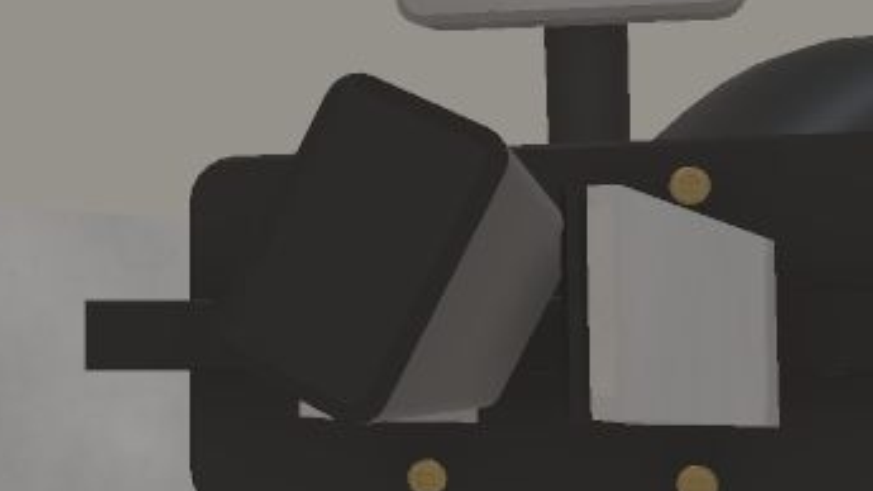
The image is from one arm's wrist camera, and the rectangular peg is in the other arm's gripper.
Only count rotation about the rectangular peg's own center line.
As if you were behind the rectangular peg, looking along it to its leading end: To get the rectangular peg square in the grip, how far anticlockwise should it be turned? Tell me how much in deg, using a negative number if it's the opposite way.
-27.3

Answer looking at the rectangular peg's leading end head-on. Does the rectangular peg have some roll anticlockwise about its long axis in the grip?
No

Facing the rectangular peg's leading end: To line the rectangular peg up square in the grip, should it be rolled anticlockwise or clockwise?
Anticlockwise

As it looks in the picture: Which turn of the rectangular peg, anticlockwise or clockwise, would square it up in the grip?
Anticlockwise
